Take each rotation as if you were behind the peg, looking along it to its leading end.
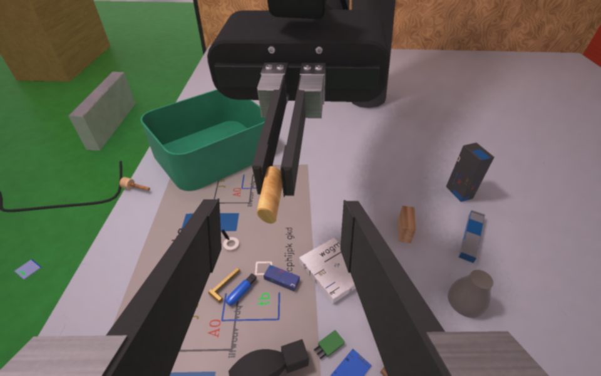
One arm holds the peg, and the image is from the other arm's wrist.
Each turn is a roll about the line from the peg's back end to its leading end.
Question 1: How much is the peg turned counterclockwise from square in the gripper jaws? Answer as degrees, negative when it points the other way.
-25
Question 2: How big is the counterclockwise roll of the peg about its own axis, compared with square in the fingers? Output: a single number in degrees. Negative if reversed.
-25
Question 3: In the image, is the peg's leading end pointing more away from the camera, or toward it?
Toward
